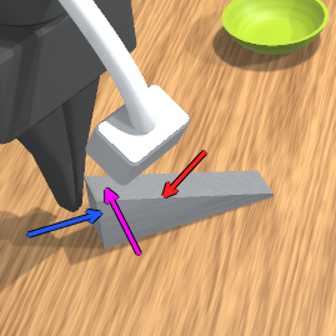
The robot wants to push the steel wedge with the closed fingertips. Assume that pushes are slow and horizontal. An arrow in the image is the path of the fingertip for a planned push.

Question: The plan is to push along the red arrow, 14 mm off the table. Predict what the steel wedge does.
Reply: It slides, and turns clockwise by about 20° (seen from above).
